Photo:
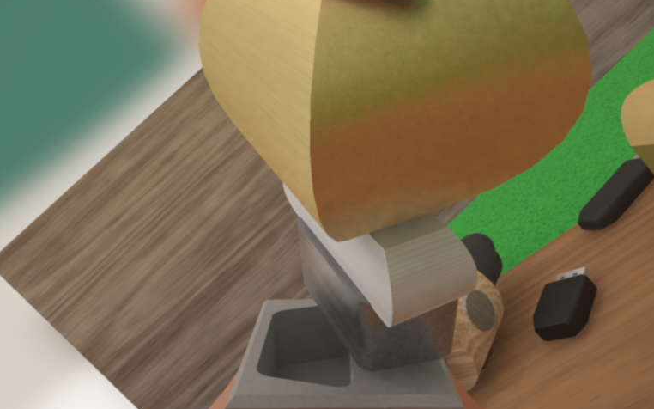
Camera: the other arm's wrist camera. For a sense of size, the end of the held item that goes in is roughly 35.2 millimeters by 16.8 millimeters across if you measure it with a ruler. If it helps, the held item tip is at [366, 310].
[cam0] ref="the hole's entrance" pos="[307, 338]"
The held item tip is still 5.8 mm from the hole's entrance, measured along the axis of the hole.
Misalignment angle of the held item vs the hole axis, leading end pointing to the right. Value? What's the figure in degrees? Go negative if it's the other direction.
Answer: 2
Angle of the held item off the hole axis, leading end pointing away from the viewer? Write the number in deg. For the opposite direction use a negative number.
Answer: 22
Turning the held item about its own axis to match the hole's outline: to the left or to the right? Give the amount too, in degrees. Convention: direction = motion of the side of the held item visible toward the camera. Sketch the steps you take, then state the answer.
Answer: Across its leading end, its midline runs from [330, 325] to [399, 297]
Matched to the hole, that would run from [326, 312] to [406, 309]
So it's rolled about 26° to the right
Answer: left, 26°
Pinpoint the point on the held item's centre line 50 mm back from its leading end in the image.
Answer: [362, 63]
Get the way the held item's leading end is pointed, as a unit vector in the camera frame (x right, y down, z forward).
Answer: [0.07, 0.83, 0.56]
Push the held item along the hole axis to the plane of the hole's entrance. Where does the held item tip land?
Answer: [366, 337]
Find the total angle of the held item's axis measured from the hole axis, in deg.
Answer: 22°
